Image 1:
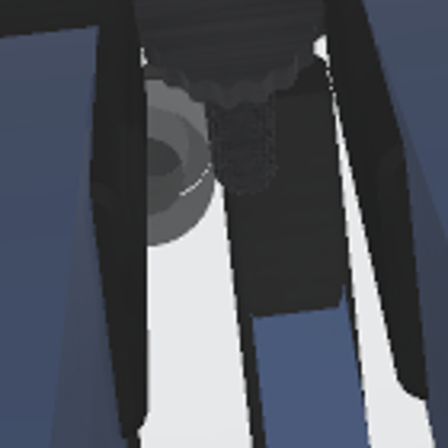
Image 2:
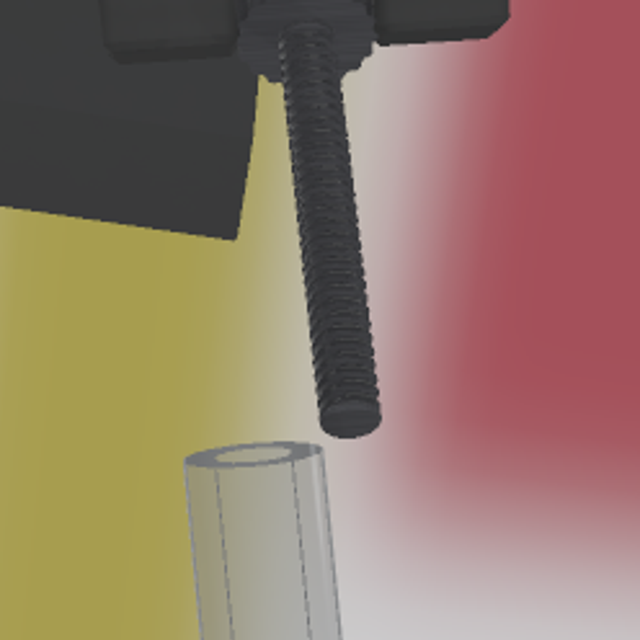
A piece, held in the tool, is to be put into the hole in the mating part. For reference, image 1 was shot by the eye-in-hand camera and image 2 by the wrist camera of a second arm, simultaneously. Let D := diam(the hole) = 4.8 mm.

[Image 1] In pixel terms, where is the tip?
x=244, y=165

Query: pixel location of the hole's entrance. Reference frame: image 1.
x=145, y=176

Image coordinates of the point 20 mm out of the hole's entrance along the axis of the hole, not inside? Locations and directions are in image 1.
x=135, y=220

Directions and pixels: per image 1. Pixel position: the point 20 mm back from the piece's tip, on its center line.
x=235, y=71

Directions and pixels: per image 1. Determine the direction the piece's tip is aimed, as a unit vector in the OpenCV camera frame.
[-0.02, 0.39, 0.92]

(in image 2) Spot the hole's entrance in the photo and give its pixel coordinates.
x=253, y=455

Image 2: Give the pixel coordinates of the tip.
x=351, y=424

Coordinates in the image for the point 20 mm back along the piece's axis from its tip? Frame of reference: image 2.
x=320, y=159

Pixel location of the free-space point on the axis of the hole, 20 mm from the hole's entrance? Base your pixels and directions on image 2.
x=221, y=132

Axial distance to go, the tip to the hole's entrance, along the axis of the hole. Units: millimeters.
1 mm

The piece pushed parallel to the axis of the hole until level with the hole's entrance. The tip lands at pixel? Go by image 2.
x=353, y=446

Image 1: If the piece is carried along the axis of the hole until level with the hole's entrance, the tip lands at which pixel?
x=244, y=162

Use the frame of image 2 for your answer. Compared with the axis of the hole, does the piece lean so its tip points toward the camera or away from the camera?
toward

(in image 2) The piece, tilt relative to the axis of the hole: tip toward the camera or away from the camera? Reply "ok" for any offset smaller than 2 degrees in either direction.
toward
